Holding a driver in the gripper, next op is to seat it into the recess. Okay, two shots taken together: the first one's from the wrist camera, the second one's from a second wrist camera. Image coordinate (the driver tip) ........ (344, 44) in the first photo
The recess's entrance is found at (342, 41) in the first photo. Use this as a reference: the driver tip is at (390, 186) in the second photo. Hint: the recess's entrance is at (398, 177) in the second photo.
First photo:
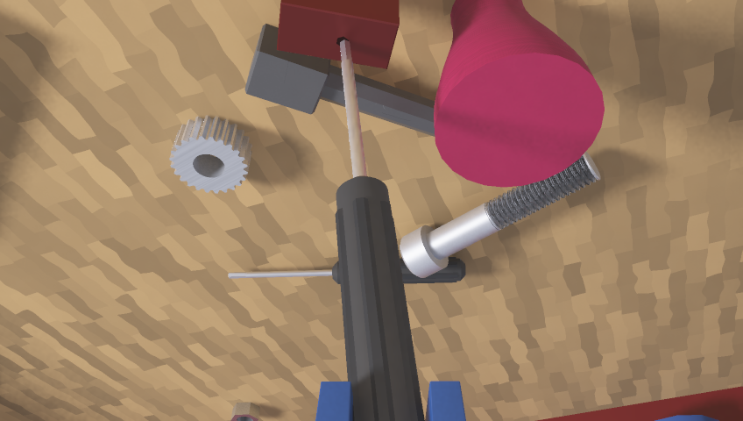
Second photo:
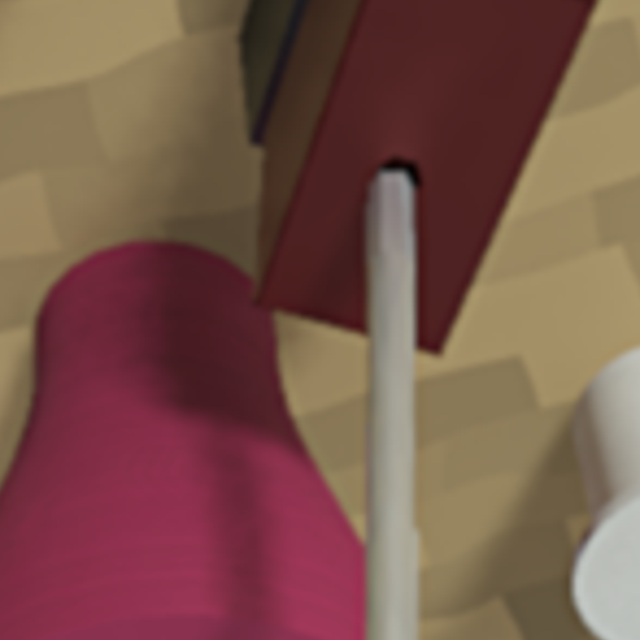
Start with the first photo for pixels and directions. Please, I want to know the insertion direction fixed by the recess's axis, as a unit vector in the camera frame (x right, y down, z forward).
[0.01, -0.79, 0.62]
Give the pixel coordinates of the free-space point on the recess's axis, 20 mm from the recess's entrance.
(339, 83)
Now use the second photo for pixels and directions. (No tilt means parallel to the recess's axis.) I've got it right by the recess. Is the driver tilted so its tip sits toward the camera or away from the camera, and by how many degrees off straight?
Tip toward the camera, 7°
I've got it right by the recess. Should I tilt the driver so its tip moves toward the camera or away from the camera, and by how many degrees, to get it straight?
Tip away from the camera, 7°
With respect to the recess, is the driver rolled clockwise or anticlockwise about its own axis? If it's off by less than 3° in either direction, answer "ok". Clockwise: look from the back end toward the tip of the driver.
Anticlockwise
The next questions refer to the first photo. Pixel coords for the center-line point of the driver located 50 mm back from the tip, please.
(358, 159)
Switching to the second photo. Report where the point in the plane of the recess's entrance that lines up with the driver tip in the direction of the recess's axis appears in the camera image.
(390, 184)
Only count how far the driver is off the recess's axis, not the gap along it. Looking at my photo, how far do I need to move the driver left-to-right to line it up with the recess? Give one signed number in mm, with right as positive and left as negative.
+1 mm
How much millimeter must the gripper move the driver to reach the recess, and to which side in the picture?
1 mm to the right
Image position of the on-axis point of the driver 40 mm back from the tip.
(390, 551)
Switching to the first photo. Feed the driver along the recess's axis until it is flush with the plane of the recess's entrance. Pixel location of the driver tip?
(344, 43)
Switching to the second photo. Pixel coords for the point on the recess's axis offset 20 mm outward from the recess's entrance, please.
(400, 323)
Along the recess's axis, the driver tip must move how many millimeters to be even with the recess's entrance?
0 mm
